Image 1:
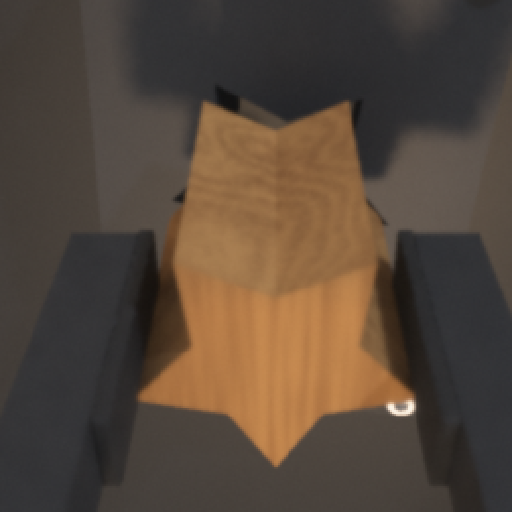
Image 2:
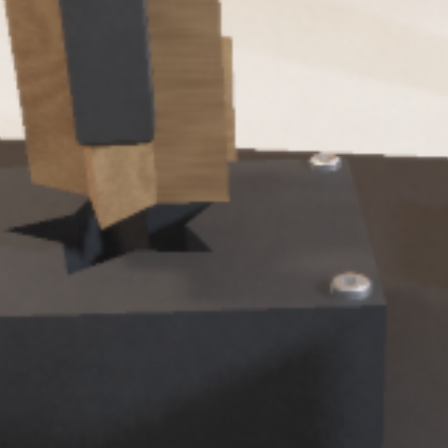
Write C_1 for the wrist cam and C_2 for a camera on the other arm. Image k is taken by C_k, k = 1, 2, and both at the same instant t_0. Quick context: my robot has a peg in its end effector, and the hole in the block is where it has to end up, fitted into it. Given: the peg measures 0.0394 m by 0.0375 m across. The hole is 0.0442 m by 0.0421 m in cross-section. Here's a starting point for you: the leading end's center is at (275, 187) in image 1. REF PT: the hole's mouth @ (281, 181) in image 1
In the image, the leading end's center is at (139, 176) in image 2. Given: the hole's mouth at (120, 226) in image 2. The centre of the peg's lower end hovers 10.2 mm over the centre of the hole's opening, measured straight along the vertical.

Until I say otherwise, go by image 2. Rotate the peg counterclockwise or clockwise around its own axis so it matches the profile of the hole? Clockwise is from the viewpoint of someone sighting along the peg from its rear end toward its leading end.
Clockwise

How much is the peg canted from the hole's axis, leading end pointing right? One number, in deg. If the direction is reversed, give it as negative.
+1

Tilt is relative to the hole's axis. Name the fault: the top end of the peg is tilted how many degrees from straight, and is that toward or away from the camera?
7 degrees toward the camera
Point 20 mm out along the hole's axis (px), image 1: (268, 238)
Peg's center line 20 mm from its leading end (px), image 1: (275, 251)
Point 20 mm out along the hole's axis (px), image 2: (112, 129)
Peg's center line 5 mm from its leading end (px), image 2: (137, 153)
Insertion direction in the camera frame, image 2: [0.02, 0.90, 0.43]
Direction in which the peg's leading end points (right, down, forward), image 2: [0.01, 0.84, 0.54]
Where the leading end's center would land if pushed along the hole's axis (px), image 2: (143, 225)
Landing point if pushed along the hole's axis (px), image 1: (282, 161)

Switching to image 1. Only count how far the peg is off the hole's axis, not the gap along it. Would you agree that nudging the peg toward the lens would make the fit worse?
Yes

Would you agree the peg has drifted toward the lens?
Yes
